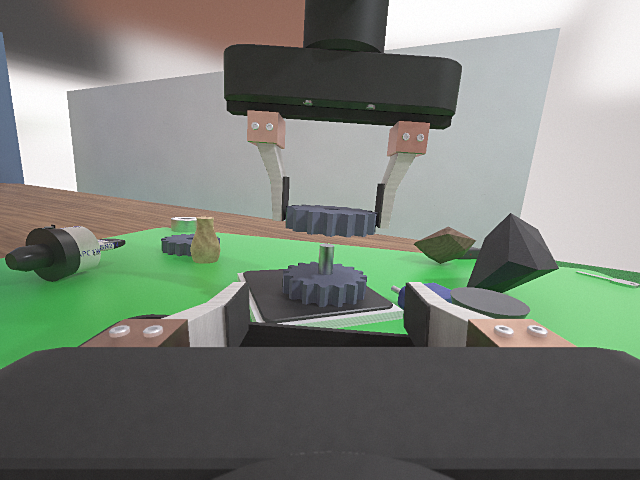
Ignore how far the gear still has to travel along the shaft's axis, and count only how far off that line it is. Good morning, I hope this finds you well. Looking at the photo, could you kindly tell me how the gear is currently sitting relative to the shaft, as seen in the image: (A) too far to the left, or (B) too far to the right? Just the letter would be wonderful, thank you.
B
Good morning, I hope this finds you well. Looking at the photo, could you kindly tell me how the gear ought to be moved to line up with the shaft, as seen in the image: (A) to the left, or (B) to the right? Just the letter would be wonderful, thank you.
A
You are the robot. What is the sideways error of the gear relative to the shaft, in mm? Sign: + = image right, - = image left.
+1.2 mm
